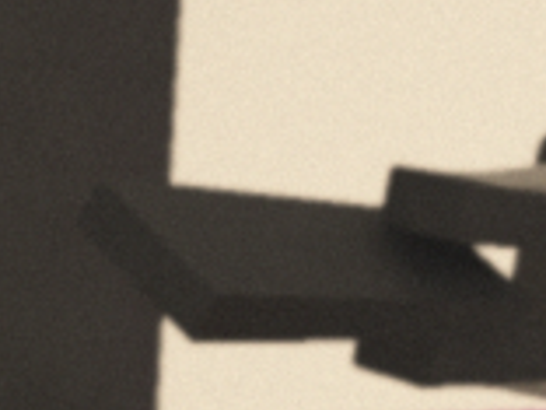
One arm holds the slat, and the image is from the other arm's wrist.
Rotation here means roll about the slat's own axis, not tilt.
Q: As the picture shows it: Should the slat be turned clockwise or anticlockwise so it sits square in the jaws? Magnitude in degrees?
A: 24 deg anticlockwise
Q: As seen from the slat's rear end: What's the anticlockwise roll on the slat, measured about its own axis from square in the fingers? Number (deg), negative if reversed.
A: 24
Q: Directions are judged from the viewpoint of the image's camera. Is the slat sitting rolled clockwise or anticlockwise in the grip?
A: Clockwise
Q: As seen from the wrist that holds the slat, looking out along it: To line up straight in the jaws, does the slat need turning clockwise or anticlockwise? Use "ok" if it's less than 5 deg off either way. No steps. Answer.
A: Clockwise
